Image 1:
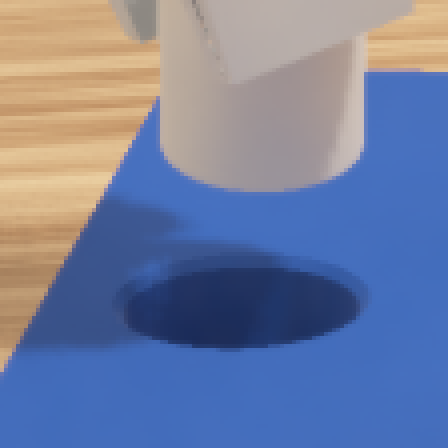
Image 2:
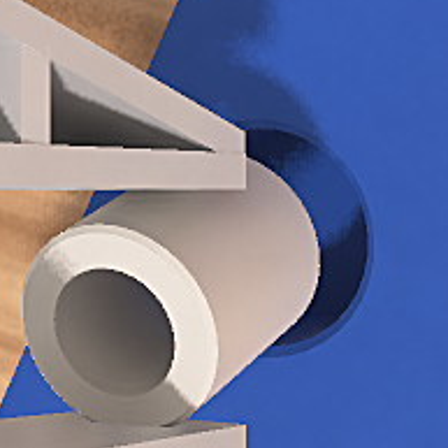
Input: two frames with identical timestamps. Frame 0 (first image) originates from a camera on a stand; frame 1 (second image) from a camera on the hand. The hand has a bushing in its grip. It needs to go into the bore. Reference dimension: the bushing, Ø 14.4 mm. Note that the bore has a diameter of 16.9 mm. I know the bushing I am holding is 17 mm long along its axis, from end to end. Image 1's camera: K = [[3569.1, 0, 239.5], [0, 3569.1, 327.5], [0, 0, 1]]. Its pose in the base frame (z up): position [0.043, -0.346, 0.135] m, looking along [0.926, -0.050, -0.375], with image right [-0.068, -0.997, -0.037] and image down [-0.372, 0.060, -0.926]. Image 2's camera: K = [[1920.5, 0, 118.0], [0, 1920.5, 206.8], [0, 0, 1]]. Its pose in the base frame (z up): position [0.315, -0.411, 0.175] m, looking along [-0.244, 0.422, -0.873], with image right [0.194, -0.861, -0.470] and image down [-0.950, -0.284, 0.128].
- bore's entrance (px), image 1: (241, 299)
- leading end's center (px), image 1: (261, 140)
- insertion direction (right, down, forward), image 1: [0.04, 0.93, 0.38]
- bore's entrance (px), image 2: (260, 239)
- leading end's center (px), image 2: (226, 247)
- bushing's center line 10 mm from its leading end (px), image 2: (161, 296)
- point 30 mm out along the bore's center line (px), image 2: (67, 307)
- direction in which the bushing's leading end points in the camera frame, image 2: [0.48, -0.31, 0.82]
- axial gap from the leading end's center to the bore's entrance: 11.3 mm
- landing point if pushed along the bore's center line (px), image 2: (288, 225)
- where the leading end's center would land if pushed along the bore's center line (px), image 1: (267, 289)

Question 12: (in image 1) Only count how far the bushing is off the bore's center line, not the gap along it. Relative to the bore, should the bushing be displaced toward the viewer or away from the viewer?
Toward the viewer

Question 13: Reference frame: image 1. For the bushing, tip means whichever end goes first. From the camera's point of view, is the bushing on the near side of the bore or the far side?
The far side.

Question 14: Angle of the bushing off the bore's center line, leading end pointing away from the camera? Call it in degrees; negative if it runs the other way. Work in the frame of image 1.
+11

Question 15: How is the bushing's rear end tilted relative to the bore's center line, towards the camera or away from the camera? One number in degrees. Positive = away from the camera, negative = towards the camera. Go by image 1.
-11

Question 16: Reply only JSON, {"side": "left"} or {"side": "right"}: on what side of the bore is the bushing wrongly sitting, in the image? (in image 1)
{"side": "right"}
